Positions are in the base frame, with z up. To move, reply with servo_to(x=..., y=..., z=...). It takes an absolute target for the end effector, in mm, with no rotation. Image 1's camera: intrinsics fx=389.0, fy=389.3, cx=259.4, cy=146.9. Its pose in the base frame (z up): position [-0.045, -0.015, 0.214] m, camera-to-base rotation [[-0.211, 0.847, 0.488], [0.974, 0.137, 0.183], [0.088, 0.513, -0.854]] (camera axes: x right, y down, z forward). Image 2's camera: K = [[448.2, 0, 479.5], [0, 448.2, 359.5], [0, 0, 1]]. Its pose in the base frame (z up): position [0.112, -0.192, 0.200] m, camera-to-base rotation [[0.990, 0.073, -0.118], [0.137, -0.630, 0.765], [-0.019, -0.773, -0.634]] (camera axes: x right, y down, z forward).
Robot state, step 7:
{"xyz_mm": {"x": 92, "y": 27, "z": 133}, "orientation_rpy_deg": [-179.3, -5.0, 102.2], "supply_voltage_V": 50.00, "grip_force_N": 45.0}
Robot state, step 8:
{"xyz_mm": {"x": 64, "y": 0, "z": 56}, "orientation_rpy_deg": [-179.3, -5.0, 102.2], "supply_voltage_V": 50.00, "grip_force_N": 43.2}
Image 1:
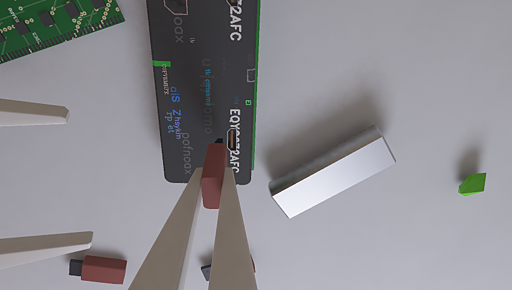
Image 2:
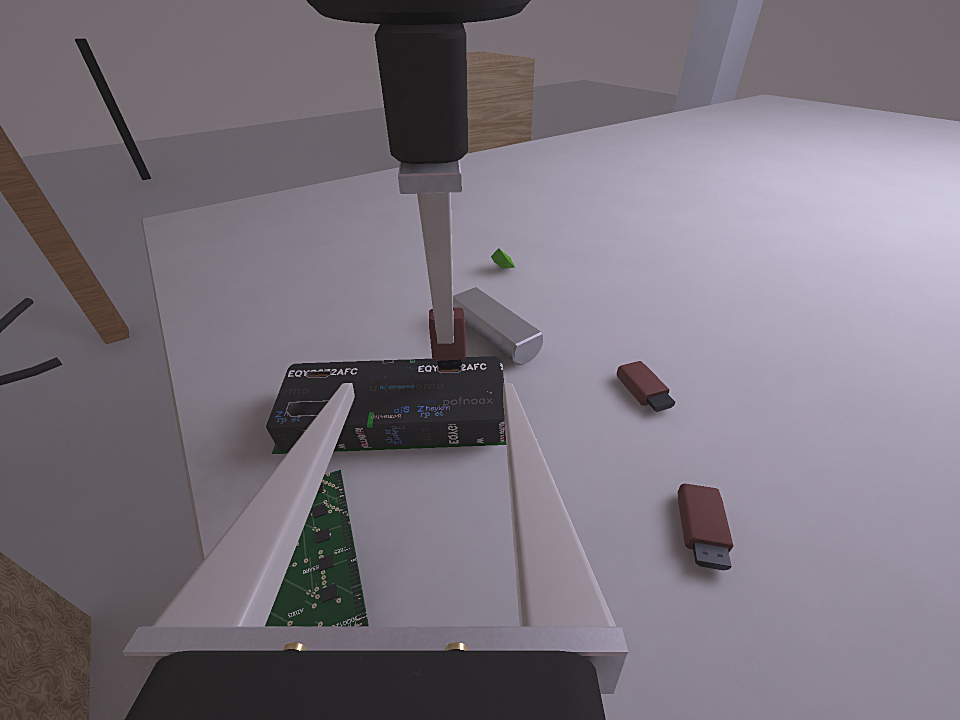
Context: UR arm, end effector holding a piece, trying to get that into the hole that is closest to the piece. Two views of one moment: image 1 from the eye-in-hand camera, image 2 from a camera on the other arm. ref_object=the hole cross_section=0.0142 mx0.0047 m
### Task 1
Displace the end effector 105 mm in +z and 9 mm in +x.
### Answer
servo_to(x=73, y=0, z=161)
